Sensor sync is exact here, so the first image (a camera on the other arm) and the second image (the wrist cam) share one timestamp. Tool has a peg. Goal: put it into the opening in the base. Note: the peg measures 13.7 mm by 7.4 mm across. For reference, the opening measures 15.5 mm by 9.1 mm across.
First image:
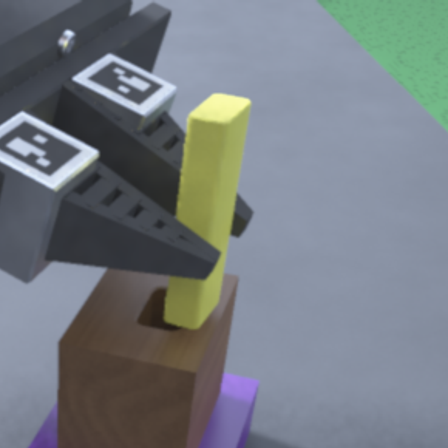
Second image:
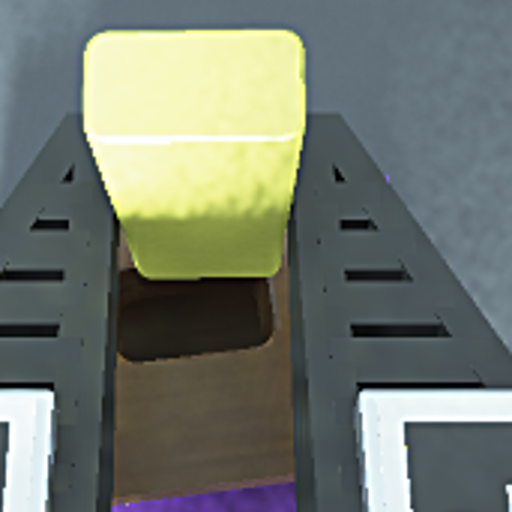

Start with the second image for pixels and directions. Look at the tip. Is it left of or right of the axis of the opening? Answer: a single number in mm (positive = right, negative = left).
+1.6
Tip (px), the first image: (191, 311)
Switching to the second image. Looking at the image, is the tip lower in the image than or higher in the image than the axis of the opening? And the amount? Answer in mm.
6.0 mm higher
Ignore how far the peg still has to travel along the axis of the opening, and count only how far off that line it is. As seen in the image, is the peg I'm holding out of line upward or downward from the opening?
upward
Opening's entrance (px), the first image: (166, 307)
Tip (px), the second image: (208, 240)
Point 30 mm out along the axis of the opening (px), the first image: (180, 168)
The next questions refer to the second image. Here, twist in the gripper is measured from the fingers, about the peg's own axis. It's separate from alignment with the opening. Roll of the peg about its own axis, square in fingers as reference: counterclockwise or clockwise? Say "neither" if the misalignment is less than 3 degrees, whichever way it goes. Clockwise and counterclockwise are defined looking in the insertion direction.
neither
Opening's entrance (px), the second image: (190, 306)
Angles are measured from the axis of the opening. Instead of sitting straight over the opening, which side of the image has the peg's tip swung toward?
Right
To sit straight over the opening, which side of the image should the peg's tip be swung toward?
Left
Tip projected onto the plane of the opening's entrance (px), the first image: (190, 319)
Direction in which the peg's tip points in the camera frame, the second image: [0.03, 0.28, 0.96]
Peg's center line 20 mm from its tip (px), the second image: (202, 179)
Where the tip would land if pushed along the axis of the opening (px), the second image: (207, 244)
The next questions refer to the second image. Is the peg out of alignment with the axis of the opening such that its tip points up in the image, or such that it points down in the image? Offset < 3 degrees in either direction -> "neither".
neither
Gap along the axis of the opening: 1.9 mm
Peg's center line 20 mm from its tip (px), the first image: (204, 218)
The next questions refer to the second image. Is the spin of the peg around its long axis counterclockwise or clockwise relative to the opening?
Clockwise
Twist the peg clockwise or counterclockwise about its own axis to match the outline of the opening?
Counterclockwise
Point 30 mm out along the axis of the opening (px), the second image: (190, 231)
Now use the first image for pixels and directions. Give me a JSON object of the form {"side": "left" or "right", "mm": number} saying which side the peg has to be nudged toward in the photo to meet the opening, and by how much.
{"side": "left", "mm": 5.2}
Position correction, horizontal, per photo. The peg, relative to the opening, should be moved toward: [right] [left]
Left
